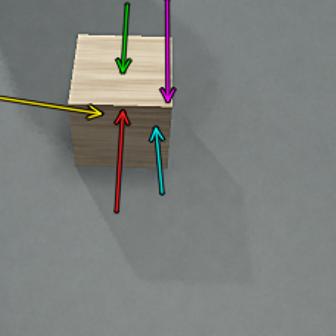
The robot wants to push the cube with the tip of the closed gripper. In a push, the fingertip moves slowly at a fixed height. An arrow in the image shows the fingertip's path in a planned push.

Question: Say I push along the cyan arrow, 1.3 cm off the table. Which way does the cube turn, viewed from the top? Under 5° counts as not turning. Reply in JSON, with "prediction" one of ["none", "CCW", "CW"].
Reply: {"prediction": "CCW"}
